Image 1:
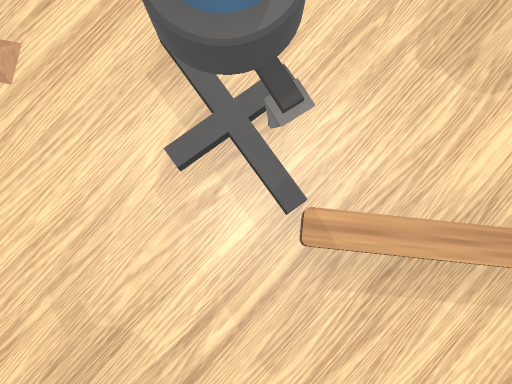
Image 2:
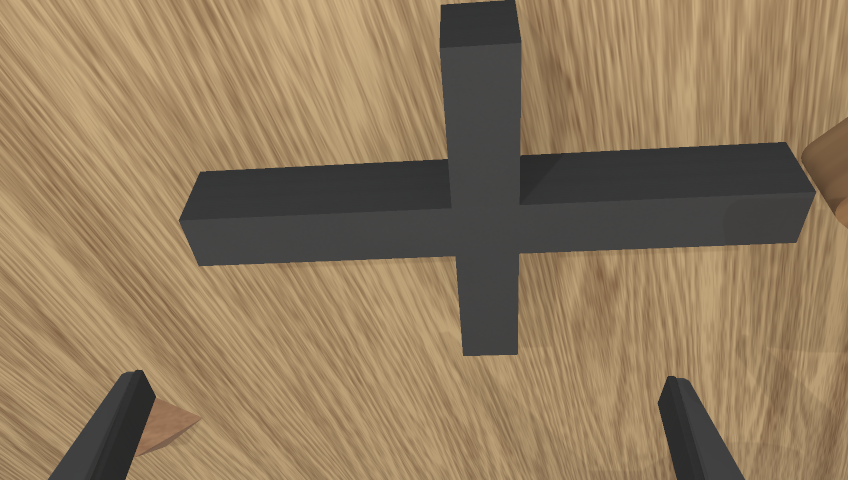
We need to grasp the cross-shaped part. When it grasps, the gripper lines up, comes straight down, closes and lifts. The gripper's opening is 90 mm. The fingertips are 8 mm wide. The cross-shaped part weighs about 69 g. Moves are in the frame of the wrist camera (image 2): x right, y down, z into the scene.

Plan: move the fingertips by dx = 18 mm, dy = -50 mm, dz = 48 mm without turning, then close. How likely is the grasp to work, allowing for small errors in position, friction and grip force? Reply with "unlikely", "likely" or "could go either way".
could go either way

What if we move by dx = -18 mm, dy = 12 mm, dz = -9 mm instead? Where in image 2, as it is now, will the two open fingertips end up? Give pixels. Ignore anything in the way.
[24, 466] and [571, 475]

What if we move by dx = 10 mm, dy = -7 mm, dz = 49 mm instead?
[270, 312] and [635, 315]
